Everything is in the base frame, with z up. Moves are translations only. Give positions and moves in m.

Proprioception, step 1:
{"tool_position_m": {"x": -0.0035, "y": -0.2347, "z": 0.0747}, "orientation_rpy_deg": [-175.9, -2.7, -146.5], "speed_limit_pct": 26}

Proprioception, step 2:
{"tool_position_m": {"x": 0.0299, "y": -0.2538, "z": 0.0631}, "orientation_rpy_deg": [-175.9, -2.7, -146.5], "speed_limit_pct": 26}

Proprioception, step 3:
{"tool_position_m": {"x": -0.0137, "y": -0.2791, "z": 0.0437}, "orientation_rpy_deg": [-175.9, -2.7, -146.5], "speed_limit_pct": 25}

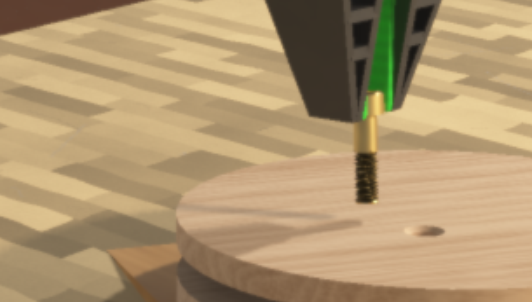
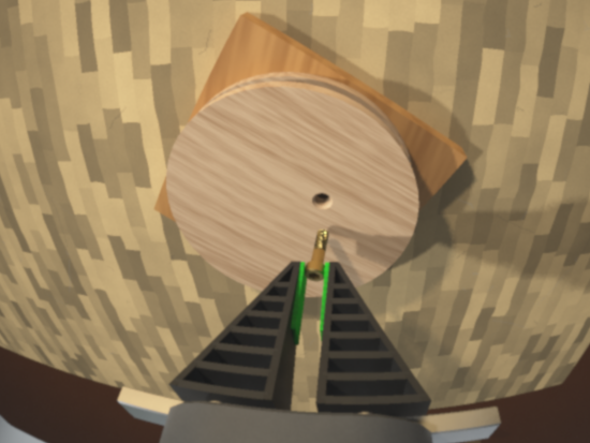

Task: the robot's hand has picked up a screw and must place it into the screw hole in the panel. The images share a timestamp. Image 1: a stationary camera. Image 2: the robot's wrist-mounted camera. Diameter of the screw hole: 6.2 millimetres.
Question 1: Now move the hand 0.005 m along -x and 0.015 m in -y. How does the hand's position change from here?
{"x": -0.0050, "y": -0.0150, "z": 0.0000}
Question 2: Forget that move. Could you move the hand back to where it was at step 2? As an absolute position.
{"x": 0.0299, "y": -0.2538, "z": 0.0631}
